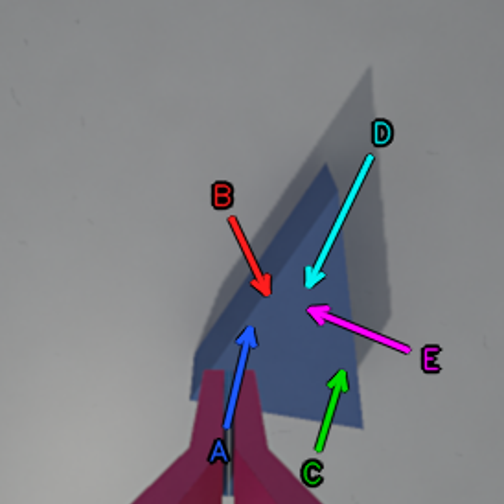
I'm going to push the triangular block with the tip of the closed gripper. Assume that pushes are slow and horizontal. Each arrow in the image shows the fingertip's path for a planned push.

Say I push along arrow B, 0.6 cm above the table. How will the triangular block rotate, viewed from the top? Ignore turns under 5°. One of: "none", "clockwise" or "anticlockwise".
none
